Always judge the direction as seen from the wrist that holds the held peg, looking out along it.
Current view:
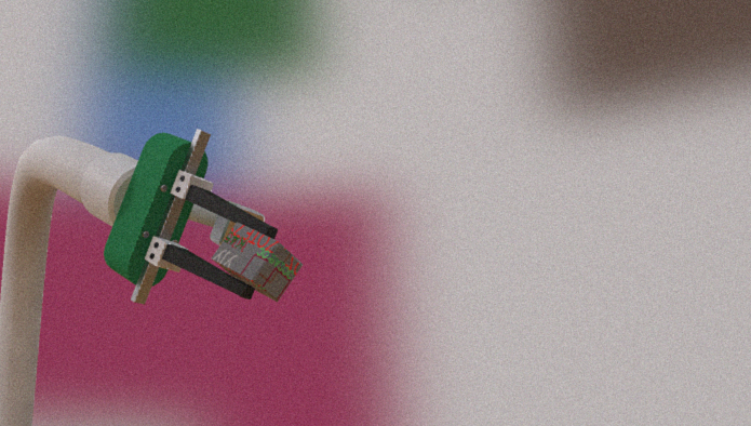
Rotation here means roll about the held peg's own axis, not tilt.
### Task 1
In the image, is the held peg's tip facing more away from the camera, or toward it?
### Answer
Toward
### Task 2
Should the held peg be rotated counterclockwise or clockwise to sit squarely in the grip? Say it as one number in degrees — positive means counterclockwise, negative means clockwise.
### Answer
-18
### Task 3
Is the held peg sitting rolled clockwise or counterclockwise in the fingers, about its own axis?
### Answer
Counterclockwise
